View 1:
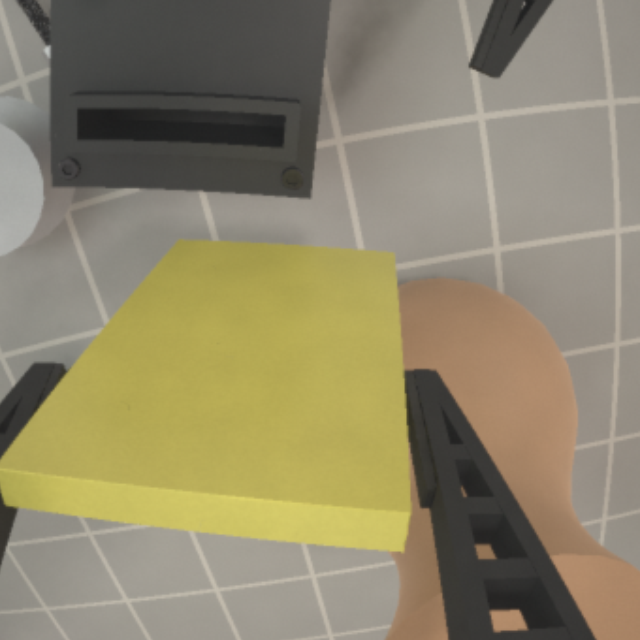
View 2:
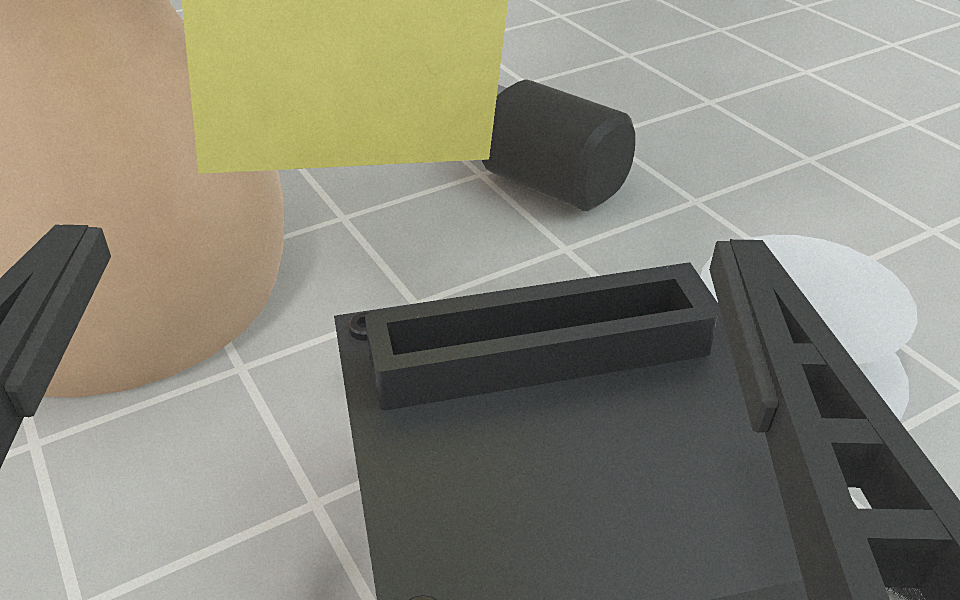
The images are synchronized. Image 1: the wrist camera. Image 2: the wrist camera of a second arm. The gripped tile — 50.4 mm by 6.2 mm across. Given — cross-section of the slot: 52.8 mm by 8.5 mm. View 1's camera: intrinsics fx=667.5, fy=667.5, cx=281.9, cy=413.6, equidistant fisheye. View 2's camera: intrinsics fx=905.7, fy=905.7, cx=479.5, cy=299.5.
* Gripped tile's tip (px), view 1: (284, 256)
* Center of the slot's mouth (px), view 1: (178, 125)
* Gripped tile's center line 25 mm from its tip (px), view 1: (269, 296)
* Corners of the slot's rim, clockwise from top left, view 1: (77, 108), (286, 115), (283, 148), (77, 140)
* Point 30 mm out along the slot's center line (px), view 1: (156, 146)
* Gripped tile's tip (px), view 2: (347, 158)
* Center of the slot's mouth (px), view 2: (541, 315)
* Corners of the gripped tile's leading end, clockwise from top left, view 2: (197, 156), (479, 143), (488, 160), (198, 174)
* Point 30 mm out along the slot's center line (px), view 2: (546, 164)
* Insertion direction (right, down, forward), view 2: [0.01, 0.78, 0.63]
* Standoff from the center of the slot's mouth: 20.4 mm
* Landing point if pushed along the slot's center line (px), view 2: (358, 252)
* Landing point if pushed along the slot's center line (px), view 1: (285, 230)
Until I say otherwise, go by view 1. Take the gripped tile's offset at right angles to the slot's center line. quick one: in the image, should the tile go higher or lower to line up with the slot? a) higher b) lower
a
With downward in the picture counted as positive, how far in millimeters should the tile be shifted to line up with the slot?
-28.4 mm
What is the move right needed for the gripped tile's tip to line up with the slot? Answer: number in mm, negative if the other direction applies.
-26.4
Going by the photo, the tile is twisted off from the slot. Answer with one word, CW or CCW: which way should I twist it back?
CW
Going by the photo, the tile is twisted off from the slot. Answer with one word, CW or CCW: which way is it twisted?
CCW
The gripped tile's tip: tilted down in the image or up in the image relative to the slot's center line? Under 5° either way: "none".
none
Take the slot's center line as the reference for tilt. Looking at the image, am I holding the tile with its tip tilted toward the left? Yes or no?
No
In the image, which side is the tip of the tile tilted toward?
Right
